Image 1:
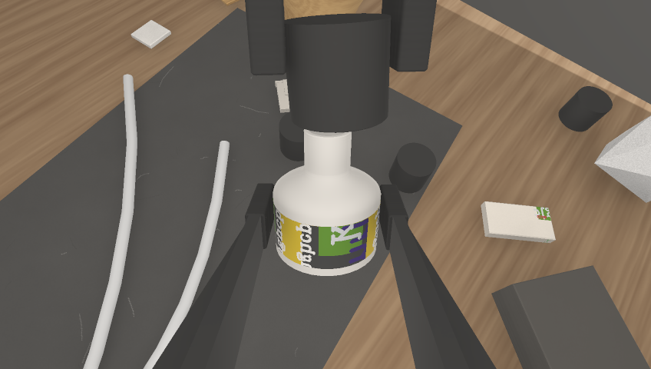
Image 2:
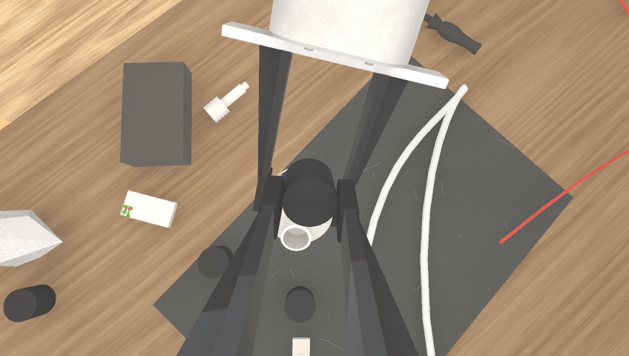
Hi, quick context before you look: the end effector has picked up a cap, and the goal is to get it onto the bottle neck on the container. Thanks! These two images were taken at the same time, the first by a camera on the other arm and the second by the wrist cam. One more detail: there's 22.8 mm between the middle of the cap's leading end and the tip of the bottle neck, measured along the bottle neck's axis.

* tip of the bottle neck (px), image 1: (327, 128)
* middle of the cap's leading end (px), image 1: (339, 115)
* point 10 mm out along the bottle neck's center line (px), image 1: (328, 105)
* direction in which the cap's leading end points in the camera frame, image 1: [0.05, 0.88, 0.48]
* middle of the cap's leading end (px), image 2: (308, 180)
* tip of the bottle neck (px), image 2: (295, 238)
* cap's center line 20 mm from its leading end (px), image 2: (309, 199)
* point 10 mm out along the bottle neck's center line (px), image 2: (294, 248)
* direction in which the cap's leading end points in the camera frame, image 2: [-0.05, -0.44, 0.90]
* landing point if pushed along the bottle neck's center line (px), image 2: (309, 163)
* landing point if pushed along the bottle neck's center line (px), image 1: (337, 190)
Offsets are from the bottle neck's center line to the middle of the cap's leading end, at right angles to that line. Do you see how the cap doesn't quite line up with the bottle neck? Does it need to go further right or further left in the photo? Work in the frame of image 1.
It needs to go further left.
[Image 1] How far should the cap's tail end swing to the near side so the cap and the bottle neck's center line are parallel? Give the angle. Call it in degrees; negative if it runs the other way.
-0.5
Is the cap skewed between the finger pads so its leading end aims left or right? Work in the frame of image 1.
right
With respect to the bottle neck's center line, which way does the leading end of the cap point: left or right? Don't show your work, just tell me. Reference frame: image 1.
right
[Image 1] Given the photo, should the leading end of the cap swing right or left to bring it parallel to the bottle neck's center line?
left
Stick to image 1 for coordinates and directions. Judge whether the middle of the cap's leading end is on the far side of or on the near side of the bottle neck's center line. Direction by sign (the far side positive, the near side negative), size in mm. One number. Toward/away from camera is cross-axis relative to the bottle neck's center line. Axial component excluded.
-53
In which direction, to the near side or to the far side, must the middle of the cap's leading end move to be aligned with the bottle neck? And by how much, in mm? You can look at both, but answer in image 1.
far side, 53 mm
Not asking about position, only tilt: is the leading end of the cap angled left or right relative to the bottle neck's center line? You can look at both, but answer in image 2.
left
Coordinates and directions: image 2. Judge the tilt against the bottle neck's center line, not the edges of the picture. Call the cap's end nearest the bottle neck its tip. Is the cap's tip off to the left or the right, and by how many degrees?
The left, 3.6°
